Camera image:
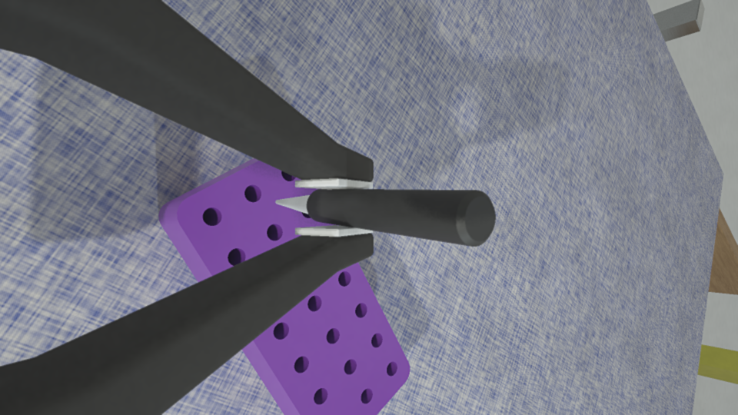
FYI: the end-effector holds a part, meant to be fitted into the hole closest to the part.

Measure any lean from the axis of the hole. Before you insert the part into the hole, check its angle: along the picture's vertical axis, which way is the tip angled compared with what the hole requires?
Up

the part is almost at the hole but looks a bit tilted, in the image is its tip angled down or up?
its tip is angled up.

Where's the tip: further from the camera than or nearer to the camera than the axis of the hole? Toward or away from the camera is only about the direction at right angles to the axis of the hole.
Nearer

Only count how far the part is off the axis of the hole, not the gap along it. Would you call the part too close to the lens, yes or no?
Yes

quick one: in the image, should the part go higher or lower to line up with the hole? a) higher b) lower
a

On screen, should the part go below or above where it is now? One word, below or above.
above

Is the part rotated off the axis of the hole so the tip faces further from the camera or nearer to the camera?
Further

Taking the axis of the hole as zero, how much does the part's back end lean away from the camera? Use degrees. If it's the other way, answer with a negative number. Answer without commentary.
-3

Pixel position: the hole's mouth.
(253, 193)

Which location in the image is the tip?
(277, 201)

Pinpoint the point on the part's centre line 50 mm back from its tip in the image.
(350, 208)

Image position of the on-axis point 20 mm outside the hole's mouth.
(272, 190)

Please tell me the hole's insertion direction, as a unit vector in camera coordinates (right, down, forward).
[-0.60, 0.04, 0.80]

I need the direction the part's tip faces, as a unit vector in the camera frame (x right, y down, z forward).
[-0.56, -0.04, 0.83]

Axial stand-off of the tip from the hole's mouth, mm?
33.6 mm

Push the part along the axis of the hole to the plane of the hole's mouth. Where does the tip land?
(244, 205)

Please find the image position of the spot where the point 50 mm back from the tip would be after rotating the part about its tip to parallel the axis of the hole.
(359, 192)
